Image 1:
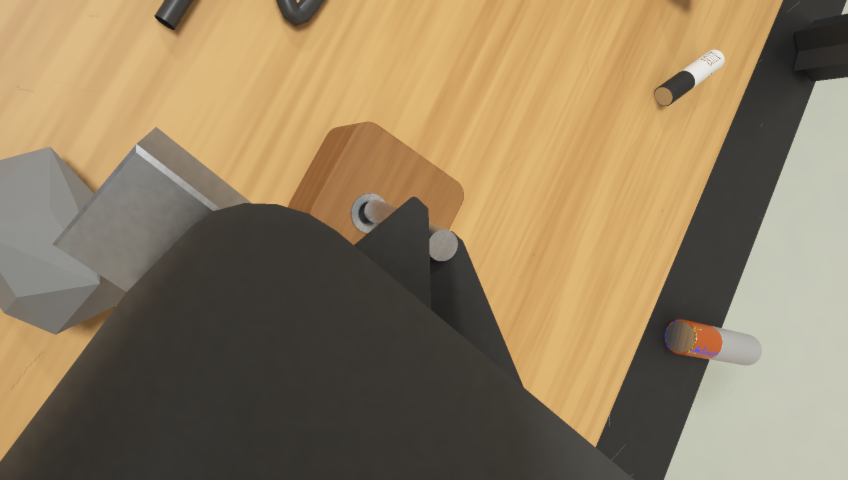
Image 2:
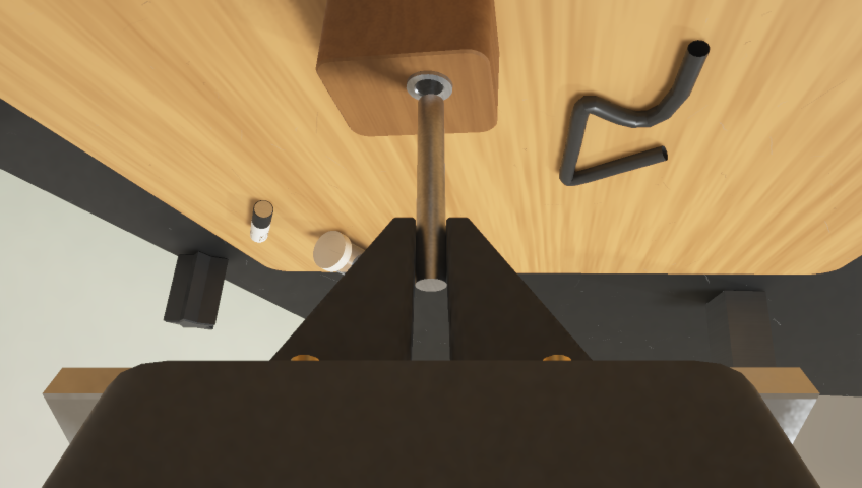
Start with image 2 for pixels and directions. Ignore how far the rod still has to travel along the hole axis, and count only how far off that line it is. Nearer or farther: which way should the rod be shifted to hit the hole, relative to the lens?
Nearer

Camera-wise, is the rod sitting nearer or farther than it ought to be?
farther

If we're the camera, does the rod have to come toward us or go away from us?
toward us

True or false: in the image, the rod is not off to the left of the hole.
True

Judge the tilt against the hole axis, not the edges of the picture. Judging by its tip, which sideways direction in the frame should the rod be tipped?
Right

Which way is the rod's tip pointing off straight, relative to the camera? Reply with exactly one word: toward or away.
away
